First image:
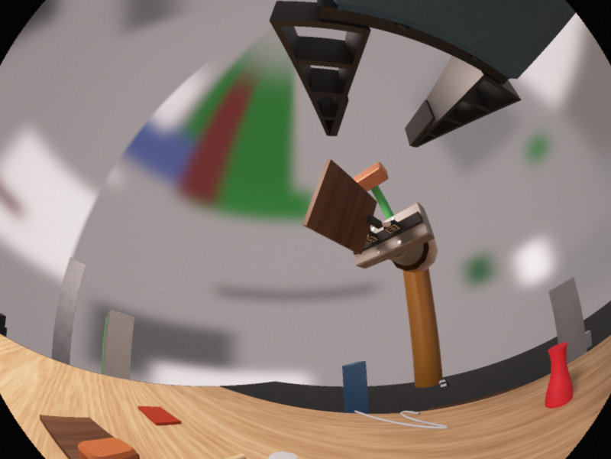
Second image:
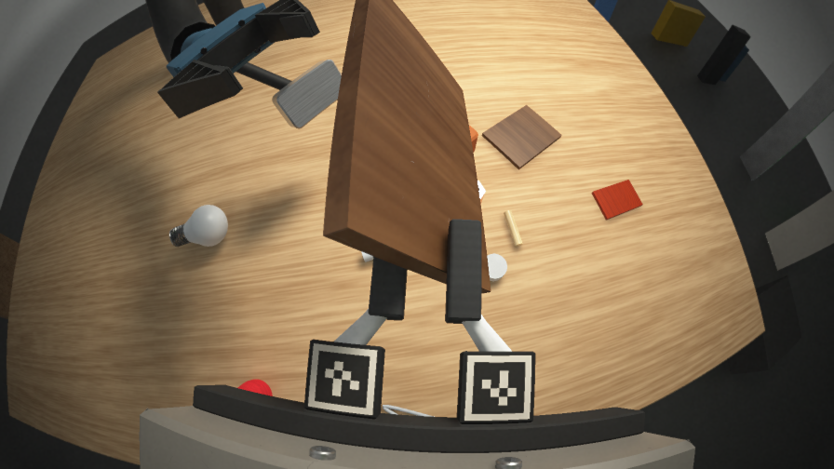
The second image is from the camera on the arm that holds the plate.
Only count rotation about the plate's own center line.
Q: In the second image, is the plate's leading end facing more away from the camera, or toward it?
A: Away
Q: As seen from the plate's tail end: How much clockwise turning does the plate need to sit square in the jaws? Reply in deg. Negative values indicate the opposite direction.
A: 31.1
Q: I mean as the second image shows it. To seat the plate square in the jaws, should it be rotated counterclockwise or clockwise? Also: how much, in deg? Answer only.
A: Clockwise, 31.1 degrees
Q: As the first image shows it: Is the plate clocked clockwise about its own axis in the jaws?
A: Yes
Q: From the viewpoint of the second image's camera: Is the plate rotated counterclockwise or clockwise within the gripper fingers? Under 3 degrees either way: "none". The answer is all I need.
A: Counterclockwise
